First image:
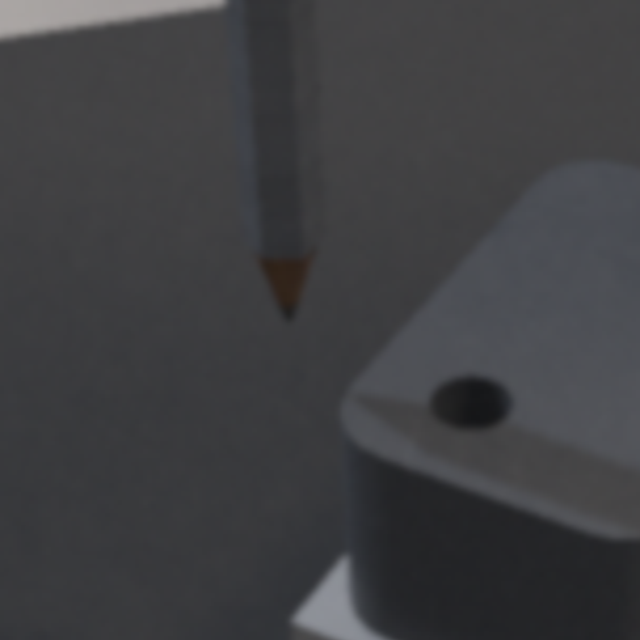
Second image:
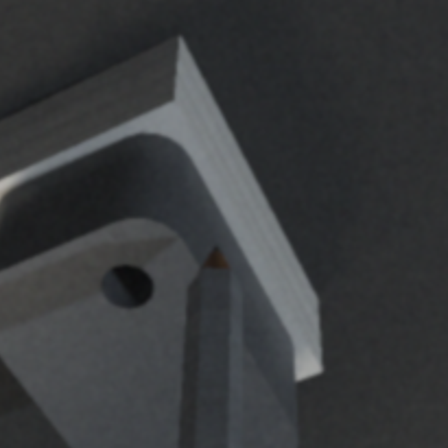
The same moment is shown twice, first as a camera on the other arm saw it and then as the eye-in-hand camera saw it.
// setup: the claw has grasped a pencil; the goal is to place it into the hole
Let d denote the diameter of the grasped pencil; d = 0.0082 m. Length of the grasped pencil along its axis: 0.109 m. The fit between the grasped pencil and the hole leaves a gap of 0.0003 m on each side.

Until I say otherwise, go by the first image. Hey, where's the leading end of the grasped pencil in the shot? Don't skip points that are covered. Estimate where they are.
(289, 319)
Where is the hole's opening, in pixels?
(471, 402)
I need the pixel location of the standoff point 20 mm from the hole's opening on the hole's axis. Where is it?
(473, 246)
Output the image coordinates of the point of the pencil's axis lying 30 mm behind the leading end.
(273, 66)
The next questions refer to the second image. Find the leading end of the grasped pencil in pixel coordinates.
(216, 248)
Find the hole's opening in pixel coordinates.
(127, 287)
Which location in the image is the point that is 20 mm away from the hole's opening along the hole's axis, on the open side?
(118, 364)
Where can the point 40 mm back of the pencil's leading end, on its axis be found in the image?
(211, 423)
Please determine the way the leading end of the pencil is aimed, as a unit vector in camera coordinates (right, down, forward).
[0.03, -0.73, 0.69]
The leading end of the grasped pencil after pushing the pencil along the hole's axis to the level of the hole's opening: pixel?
(217, 221)
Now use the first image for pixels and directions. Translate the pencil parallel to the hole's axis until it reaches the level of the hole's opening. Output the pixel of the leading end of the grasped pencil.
(292, 374)
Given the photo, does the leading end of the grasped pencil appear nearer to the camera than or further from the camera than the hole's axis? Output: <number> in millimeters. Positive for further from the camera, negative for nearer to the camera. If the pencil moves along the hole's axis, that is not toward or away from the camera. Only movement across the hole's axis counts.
5.6
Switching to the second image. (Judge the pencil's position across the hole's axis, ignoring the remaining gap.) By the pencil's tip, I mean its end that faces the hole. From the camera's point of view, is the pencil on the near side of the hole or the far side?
The near side.
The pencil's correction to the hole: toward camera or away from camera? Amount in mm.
Away from camera, 13.8 mm.
